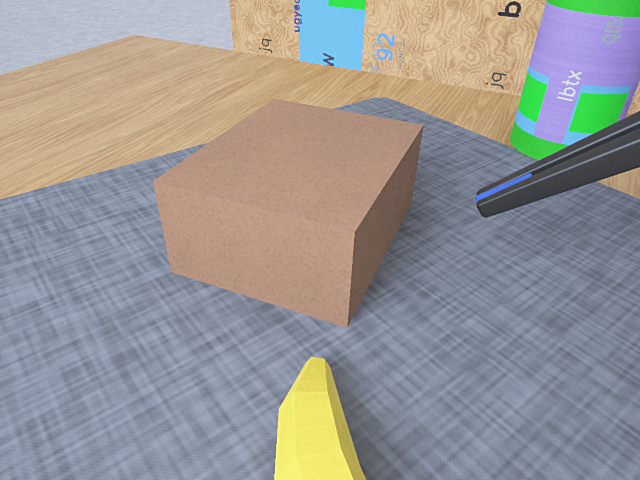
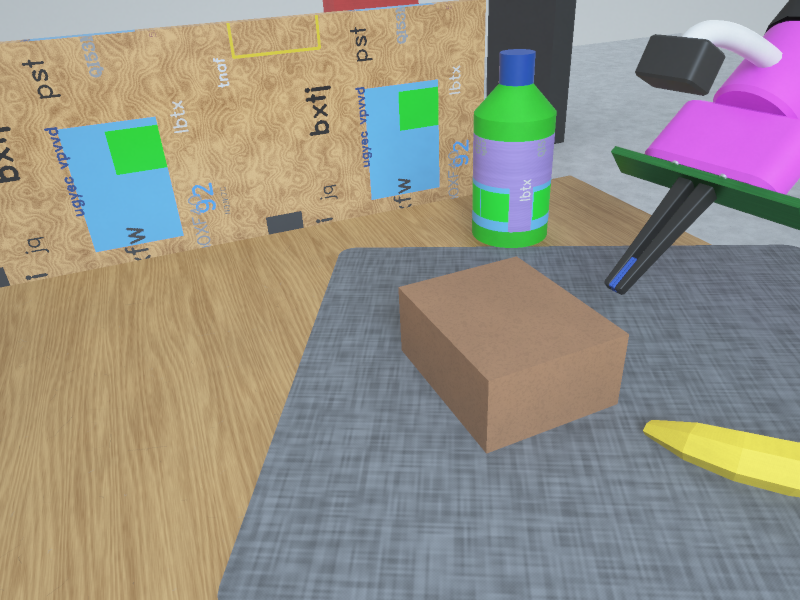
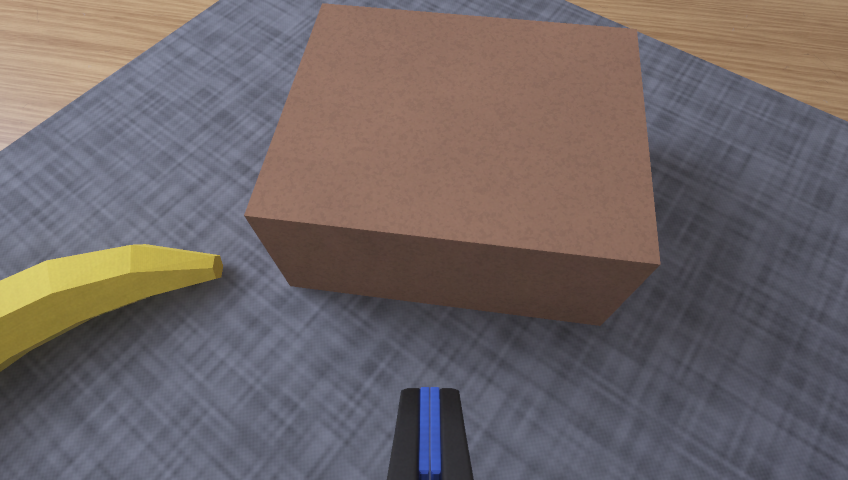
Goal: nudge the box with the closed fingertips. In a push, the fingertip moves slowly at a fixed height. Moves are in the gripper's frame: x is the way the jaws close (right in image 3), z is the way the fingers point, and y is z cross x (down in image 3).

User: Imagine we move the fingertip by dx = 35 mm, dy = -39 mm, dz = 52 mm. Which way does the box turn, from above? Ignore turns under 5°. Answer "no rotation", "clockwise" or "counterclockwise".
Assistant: counterclockwise

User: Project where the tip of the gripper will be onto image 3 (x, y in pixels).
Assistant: (546, 176)

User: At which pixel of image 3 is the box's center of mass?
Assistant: (458, 161)

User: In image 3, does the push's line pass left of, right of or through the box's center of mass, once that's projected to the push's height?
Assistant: Right of it

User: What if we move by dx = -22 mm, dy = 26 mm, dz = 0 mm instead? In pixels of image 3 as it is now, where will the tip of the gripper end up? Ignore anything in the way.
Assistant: (344, 474)

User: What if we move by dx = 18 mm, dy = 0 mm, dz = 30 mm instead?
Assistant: (489, 325)

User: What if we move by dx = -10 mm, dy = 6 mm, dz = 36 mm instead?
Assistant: (398, 331)

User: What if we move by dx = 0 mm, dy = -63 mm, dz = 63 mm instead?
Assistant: (429, 89)
